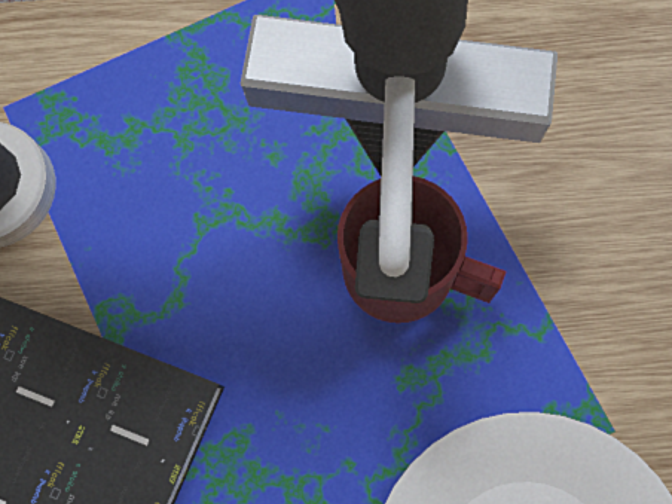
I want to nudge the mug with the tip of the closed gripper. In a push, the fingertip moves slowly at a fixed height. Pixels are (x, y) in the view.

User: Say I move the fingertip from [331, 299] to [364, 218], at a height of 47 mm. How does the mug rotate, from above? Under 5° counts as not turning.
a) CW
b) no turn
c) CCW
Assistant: a
